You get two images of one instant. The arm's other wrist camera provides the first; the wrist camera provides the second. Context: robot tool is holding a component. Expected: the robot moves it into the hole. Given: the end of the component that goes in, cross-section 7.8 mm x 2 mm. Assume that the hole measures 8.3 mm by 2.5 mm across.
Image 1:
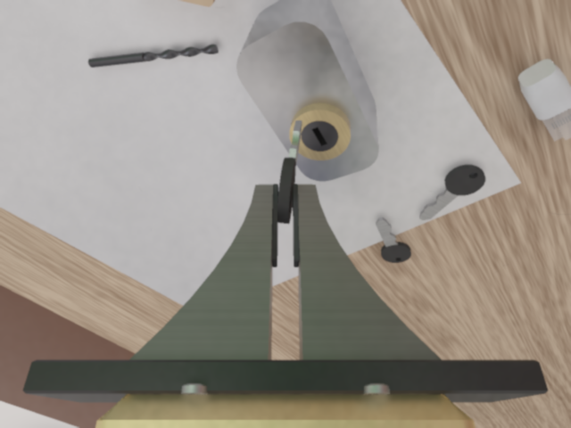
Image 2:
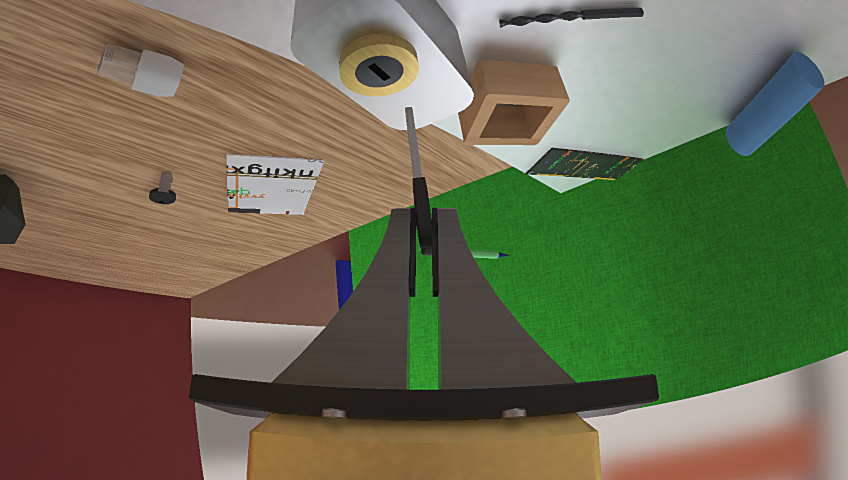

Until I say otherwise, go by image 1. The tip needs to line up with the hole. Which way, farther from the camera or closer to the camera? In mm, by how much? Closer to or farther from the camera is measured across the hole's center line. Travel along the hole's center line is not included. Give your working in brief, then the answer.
Image 1: tip at (299, 123), hole at (319, 136)
Image 2: tip at (408, 109), hole at (379, 72)
Let g be the gap along the axis, d the offset away from image 1's camera, and s the offset to the right in image 1
s ≈ -7.9 mm
In image 1 it looks -3.8 mm out along the axis: 0.59 g + 0.81 d + 0.04 s = -3.8
In image 2 it looks 11.9 mm out along the axis: 0.75 g - 0.67 d - 0.03 s = 11.9
Solving: g = 7.1 mm, d = -9.5 mm
Final answer: farther, 9.5 mm
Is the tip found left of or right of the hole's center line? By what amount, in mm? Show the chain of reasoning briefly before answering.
Tip at (299, 123), hole at (319, 136)
Gap along the axis ≈ 7.2 mm
Pushed straight in, it lands at (301, 111)
Its miss has a component of 21.8 px left
Scale that way ≈ 2.76 px/mm
Offset = 21.8 / 2.76 = 7.9 mm
Final answer: left, 7.9 mm
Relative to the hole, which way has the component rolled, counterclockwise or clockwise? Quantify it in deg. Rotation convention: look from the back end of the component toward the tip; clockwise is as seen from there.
clockwise, 31°
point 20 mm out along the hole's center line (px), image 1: (315, 172)
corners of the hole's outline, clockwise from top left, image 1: (311, 129), (317, 126), (327, 143), (321, 146)
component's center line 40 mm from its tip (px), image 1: (284, 208)
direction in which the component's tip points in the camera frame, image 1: [0.12, -0.73, 0.67]
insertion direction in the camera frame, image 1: [0.12, -0.73, 0.67]
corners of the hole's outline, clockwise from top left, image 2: (367, 66), (374, 62), (391, 77), (384, 81)
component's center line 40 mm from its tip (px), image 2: (425, 236)
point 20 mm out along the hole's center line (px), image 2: (384, 129)
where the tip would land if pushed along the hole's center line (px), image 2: (405, 90)
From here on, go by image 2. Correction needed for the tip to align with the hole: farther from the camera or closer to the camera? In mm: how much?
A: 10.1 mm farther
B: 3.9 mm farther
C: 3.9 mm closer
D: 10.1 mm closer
D
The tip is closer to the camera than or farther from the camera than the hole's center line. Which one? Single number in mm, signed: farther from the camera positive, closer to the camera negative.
+10.1
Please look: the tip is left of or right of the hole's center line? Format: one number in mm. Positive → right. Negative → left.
+7.1
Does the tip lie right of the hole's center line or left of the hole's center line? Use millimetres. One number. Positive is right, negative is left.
+7.1
